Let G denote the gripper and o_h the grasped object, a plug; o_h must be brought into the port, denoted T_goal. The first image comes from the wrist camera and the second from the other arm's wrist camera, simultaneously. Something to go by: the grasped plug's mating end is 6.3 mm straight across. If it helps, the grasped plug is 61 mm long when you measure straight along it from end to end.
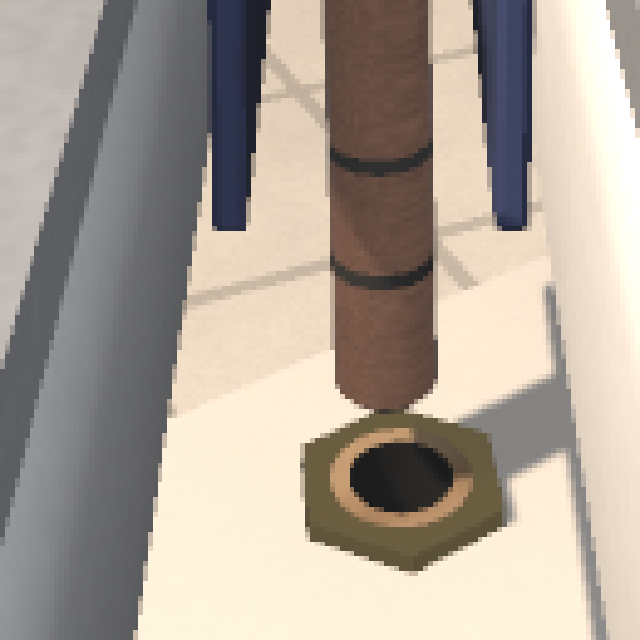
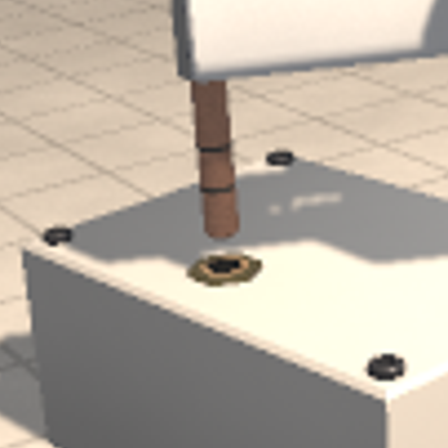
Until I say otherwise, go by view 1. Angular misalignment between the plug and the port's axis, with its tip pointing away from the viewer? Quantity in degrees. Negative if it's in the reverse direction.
0
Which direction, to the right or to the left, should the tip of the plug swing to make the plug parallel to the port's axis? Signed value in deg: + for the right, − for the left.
-1
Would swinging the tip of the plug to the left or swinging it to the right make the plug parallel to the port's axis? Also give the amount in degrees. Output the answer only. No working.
Left, 1°
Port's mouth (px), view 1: [401, 476]
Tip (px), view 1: [386, 389]
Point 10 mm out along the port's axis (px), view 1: [401, 335]
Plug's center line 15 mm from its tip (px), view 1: [380, 170]
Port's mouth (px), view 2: [224, 266]
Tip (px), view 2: [222, 235]
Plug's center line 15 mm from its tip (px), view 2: [215, 155]
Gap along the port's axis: 6.3 mm
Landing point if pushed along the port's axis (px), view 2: [225, 268]
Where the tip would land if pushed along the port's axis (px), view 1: [386, 478]
